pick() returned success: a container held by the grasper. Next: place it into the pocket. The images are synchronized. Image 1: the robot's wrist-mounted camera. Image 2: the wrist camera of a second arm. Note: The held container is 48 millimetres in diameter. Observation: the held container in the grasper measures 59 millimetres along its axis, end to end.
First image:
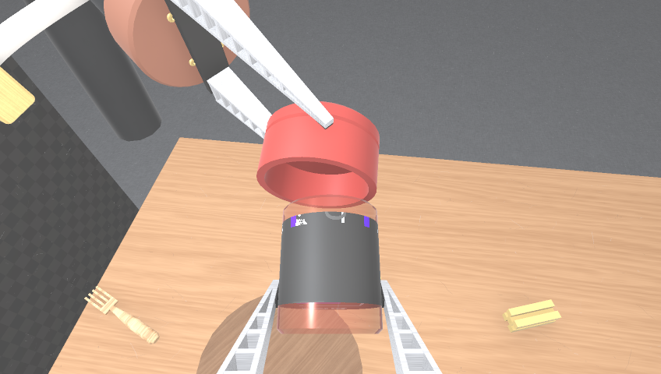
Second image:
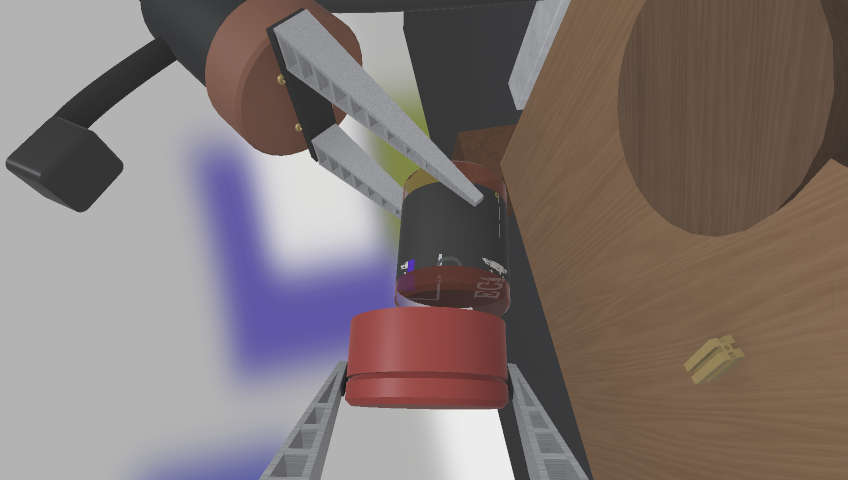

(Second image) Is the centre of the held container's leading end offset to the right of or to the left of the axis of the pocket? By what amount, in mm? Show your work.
Leading end at [451, 309], pocket at [427, 324]
Gap along the axis ≈ 8.1 mm
Pushed straight in, it lands at [451, 328]
Its miss has a component of 23.8 px to the right
Scale that way ≈ 2.5 px/mm
Offset = 23.8 / 2.5 = 9.5 mm
Answer: 9.5 mm right
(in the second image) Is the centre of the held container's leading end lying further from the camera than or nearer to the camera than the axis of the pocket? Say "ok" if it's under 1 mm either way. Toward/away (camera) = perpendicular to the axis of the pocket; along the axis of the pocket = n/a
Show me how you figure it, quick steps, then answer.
The second image: leading end at [451, 309], pocket at [427, 324]
The first image: leading end at [330, 210], pocket at [316, 186]
Let g be the gap along the axis, d the offset away from the second image's camera, and s the offset to the right in the second image
s ≈ 9.5 mm
In the second image it looks 6.4 mm out along the axis: 0.98 g - 0.2 d + 0.01 s = 6.4
In the first image it looks 8.5 mm across the axis (right is positive): 1.0 d + 0.06 s = 8.5
Solving: g = 8.1 mm, d = 7.9 mm
Answer: further
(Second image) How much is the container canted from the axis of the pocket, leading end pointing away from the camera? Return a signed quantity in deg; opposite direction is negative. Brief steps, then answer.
Leading end at [451, 309]
50 mm back along its center line: [454, 206]
If it were straight, that would be at [451, 200]
The difference has a component of 5.1 px further from the camera
At about 0.98 px/mm, that's 5.1 / 0.98 = 5.2 mm
Its back end leans asin(5.2 / 50) = 6° that way, so its leading end points nearer to the camera
Answer: -6
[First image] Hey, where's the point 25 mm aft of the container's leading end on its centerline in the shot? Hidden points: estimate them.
[330, 258]
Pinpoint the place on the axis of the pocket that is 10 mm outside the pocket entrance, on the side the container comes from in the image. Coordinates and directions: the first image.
[314, 205]
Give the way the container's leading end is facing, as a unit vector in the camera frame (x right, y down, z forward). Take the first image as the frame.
[0.00, -0.93, 0.36]
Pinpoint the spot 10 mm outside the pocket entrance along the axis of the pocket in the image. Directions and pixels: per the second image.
[428, 299]
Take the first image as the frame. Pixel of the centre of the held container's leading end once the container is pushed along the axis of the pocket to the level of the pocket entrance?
[331, 195]
